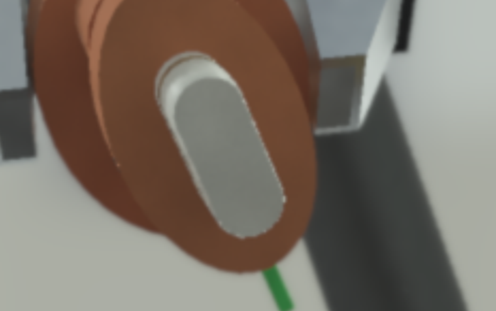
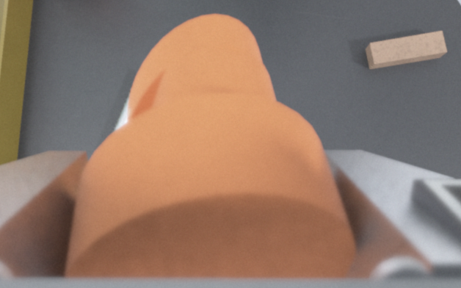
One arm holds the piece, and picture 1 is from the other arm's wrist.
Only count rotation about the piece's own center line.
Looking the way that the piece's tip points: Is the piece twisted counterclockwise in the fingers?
no
